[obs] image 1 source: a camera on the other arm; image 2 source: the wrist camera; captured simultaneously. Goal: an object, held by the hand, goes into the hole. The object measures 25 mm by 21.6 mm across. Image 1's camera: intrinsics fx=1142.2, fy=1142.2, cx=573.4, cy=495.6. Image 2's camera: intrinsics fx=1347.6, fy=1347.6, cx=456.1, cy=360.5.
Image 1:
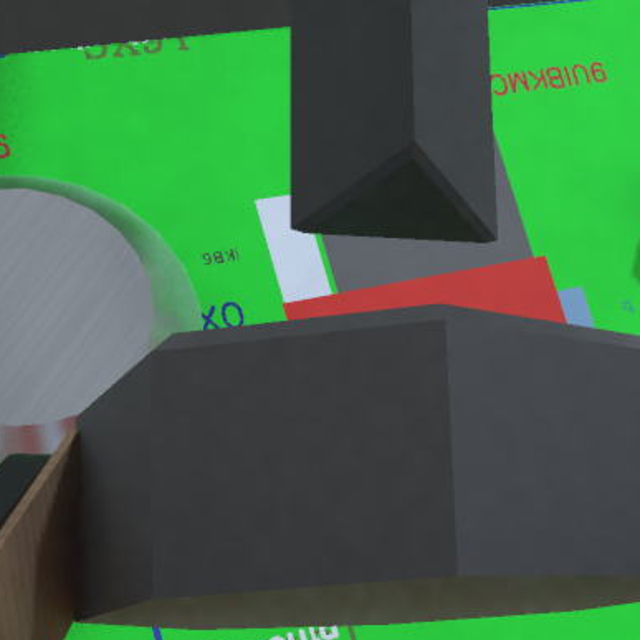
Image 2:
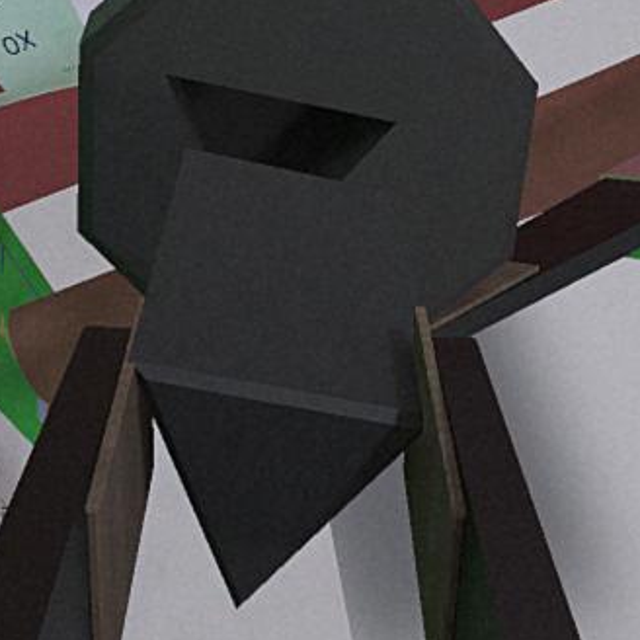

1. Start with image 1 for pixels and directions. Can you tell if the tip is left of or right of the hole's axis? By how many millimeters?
0.5 mm left
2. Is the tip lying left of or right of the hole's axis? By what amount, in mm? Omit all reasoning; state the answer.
0.5 mm left
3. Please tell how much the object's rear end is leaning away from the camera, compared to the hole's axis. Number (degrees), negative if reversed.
4
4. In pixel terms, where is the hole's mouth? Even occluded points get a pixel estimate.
(414, 407)
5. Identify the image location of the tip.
(402, 214)
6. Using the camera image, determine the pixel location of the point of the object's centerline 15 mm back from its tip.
(399, 97)
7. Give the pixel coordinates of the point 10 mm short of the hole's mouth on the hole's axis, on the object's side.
(411, 321)
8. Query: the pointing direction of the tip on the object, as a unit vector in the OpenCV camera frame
[0.06, 0.97, -0.23]
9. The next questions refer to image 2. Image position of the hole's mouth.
(270, 162)
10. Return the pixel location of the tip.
(281, 225)
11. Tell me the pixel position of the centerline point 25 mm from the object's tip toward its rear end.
(277, 310)
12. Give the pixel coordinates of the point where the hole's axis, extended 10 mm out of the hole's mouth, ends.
(274, 187)
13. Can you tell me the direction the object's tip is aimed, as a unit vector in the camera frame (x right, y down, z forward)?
[-0.10, -0.44, 0.89]
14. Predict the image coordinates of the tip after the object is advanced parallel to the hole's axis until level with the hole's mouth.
(271, 166)
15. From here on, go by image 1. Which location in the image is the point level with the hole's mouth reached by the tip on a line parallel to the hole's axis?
(410, 407)
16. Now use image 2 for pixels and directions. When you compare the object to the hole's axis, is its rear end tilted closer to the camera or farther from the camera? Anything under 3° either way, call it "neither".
neither
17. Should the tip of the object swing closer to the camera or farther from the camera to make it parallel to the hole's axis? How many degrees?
1° closer
